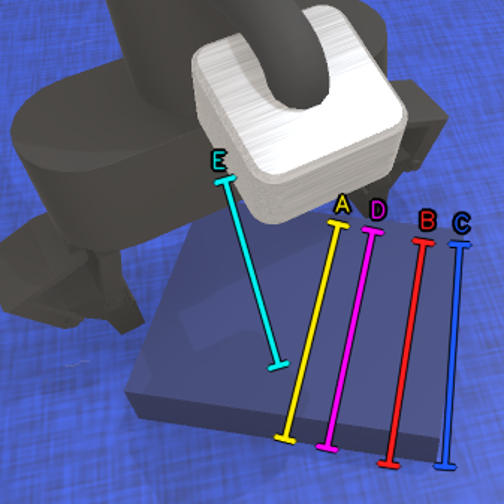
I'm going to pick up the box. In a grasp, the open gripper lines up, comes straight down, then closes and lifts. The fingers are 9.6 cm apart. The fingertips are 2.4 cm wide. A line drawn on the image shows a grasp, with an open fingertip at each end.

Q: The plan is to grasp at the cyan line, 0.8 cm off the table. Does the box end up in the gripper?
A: No
